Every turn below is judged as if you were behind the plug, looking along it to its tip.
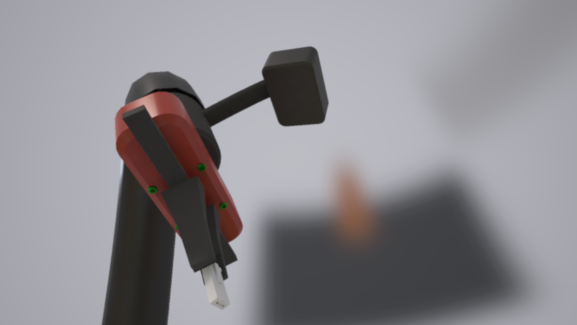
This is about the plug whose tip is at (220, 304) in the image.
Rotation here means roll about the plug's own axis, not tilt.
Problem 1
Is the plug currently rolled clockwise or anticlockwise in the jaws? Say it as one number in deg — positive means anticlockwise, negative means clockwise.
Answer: -18

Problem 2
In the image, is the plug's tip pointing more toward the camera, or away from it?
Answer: toward

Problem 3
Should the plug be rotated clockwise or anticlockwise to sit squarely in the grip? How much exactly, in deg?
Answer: anticlockwise, 18 degrees
